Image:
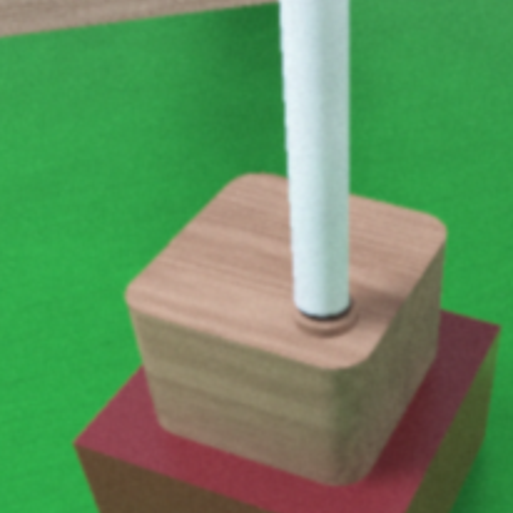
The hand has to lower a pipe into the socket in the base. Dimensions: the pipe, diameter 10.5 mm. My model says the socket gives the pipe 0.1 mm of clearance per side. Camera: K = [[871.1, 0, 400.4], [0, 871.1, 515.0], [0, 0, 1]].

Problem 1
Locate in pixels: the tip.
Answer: (322, 300)
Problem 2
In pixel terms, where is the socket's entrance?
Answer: (325, 305)
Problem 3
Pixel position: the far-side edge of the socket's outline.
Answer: (324, 288)
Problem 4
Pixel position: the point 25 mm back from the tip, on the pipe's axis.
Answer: (319, 175)
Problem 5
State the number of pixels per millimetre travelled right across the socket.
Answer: 5.0
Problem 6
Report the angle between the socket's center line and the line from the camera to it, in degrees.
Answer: 52
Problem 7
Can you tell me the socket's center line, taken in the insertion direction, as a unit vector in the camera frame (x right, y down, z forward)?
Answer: [-0.03, 0.62, 0.78]
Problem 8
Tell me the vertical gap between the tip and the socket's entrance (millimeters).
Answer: 1.8
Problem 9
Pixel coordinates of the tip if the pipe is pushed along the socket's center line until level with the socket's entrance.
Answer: (322, 307)
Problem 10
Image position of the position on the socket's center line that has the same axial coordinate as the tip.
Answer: (325, 298)
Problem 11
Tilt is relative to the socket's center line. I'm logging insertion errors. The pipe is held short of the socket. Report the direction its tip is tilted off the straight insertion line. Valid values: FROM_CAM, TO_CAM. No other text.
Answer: TO_CAM
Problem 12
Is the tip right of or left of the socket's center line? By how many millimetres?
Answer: 0.5 mm left
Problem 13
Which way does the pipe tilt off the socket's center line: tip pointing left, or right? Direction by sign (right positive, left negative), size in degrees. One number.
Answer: -1
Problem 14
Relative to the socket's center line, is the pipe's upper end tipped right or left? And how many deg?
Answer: 1° right
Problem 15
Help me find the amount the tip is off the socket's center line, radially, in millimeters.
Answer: 0.9
